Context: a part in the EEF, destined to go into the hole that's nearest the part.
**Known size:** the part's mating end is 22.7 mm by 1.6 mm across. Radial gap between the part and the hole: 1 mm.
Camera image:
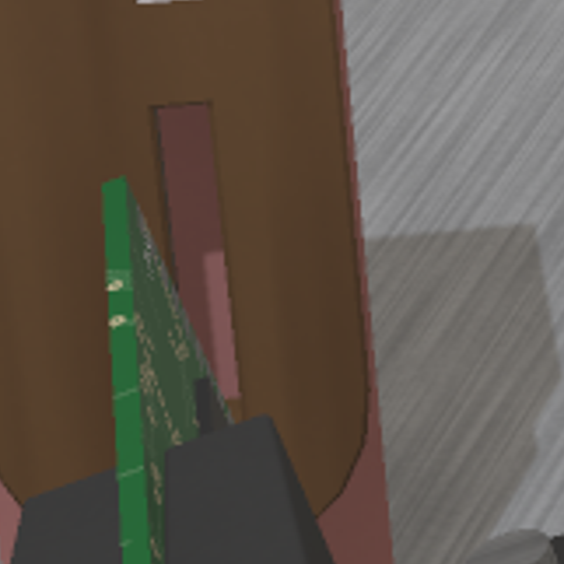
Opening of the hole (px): (199, 274)
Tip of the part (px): (178, 323)
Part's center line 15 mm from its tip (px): (186, 425)
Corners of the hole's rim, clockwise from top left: (154, 111), (207, 106), (243, 431), (192, 436)
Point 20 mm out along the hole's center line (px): (201, 411)
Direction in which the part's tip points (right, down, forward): [-0.10, -0.44, 0.89]
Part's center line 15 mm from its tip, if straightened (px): (178, 429)
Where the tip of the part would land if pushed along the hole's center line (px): (177, 278)
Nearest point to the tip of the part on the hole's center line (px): (200, 319)

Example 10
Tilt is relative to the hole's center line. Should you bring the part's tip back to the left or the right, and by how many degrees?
The right, 2°

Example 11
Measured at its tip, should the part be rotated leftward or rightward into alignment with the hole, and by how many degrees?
Rightward, 2°

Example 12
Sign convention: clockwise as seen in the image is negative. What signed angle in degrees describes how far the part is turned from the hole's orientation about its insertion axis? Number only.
16

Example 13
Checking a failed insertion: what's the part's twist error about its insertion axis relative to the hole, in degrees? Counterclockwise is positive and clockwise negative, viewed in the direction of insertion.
16°
